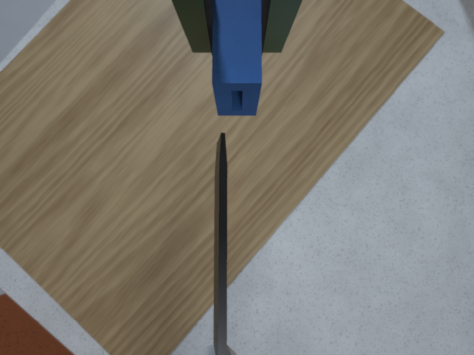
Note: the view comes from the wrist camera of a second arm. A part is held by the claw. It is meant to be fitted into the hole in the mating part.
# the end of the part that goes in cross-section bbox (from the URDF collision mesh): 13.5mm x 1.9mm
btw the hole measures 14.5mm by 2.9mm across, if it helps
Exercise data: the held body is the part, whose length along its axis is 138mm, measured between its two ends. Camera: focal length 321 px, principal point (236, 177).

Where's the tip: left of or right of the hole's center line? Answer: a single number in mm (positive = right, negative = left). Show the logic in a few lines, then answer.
Tip at (220, 138), hole at (237, 101)
Gap along the axis ≈ 10.8 mm
Pushed straight in, it lands at (220, 97)
Its miss has a component of 16.1 px left
Scale that way ≈ 3.79 px/mm
Offset = 16.1 / 3.79 = 4.2 mm
Final answer: -4.2
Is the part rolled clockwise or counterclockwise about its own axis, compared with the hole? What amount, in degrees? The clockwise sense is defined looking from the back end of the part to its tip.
clockwise, 8°
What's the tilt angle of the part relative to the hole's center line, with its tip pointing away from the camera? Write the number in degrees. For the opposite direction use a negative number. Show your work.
Tip at (220, 138)
50 mm back along its center line: (219, 343)
If it were straight, that would be at (219, 346)
The difference has a component of 2.3 px away from the camera
At about 1.62 px/mm, that's 2.3 / 1.62 = 1.4 mm
Its back end leans asin(1.4 / 50) = 2° that way, so its tip points towards the camera
Final answer: -2
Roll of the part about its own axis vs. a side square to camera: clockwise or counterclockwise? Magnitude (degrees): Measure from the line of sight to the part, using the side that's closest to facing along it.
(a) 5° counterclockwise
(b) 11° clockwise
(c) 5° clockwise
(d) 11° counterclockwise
c
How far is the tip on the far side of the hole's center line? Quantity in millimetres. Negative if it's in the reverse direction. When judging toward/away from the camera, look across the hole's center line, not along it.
-2.8
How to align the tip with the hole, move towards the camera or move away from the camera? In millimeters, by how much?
away, 2.8 mm
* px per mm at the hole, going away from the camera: 1.4
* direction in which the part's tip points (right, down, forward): [0.00, -0.99, 0.11]
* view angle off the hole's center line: 69°
